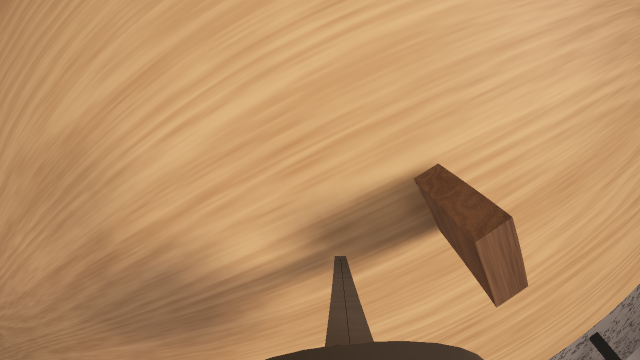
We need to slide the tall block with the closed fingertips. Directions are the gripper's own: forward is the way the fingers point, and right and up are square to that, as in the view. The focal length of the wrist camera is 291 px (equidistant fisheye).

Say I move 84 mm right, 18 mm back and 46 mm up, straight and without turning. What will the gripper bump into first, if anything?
The tall block
